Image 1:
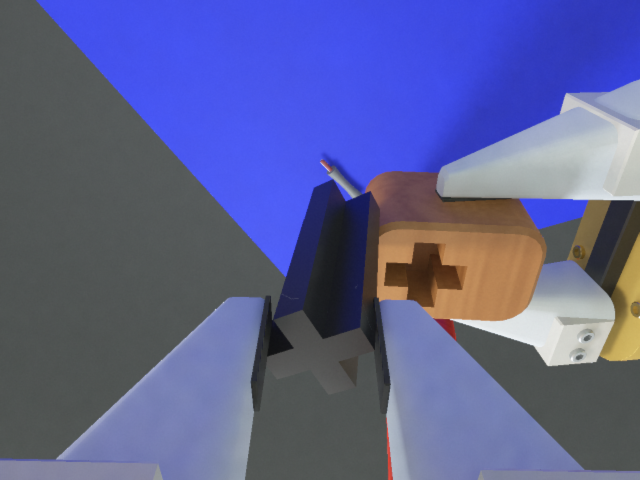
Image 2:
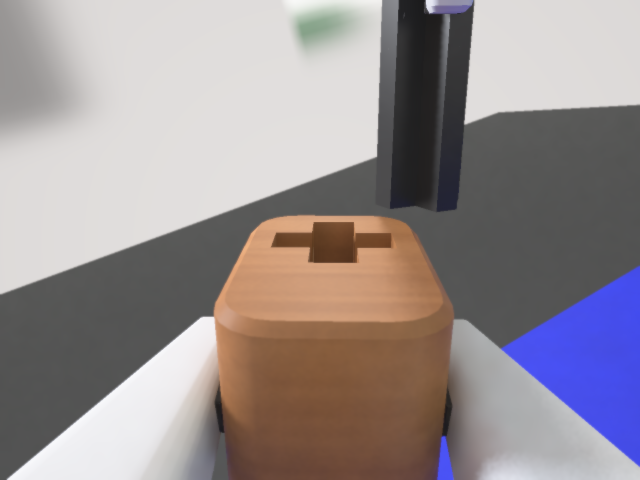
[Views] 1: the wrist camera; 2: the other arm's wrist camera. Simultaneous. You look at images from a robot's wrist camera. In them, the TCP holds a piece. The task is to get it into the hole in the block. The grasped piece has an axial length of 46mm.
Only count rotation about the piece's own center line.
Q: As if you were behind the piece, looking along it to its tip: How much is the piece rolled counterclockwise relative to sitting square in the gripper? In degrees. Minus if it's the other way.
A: 29
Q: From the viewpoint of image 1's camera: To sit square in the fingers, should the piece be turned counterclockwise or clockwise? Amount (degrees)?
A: 29° clockwise
